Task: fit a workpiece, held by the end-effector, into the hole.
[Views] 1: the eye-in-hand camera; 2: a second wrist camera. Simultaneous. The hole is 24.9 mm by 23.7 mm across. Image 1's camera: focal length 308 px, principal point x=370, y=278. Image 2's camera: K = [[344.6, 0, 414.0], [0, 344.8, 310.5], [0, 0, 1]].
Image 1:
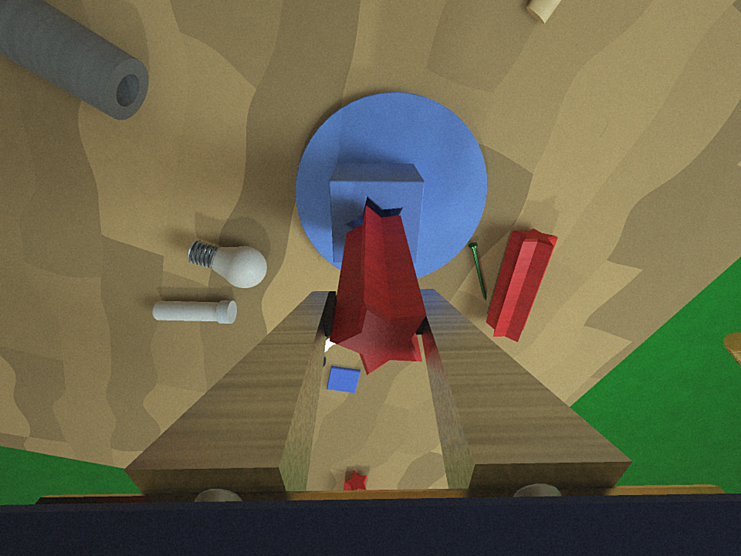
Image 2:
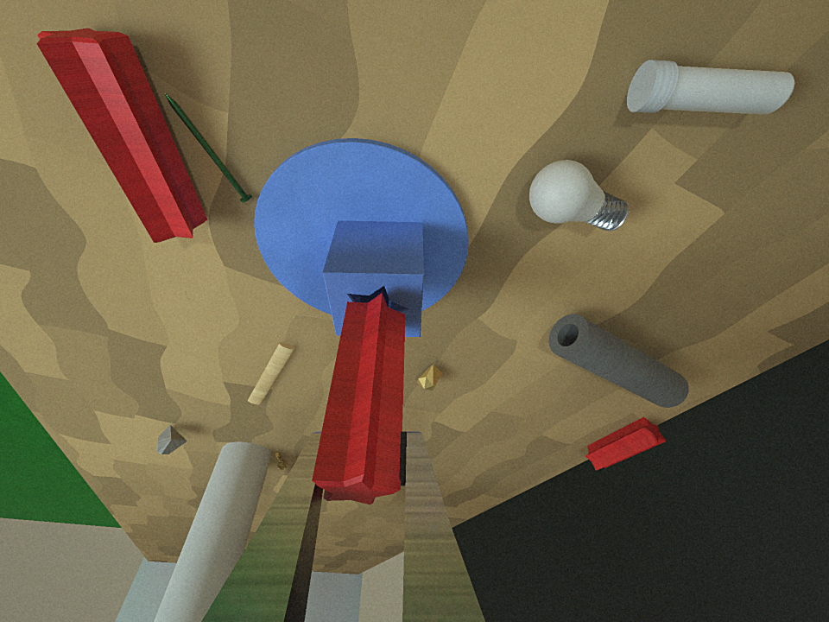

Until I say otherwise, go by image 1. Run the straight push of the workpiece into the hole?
No. Shift the workpiece 1.4 mm towards the camera. Then push it straight in.
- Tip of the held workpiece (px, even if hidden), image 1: x=376, y=231
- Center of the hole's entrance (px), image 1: x=375, y=225
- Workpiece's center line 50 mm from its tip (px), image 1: x=379, y=297
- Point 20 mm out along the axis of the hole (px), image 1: x=376, y=244
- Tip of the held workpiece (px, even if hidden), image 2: x=375, y=312
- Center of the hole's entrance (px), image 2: x=376, y=308
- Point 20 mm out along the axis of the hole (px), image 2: x=371, y=345
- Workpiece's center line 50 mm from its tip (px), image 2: x=361, y=427
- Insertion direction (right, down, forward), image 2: [0.00, -0.72, 0.70]
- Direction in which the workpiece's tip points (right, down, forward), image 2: [0.00, -0.72, 0.70]
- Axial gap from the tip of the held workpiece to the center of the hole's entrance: 3.9 mm
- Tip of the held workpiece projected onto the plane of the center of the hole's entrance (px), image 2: x=375, y=306
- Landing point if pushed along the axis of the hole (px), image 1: x=375, y=228
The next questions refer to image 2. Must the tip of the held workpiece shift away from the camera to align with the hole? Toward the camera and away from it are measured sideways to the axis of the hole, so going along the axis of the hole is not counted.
Yes
